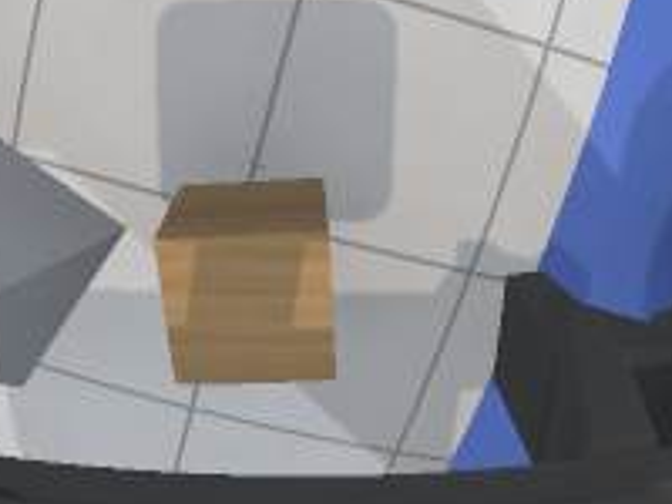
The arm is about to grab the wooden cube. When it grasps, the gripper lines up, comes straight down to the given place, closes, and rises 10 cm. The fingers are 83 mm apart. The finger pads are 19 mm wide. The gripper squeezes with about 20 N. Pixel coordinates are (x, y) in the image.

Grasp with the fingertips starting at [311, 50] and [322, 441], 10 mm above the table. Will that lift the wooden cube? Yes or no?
Yes
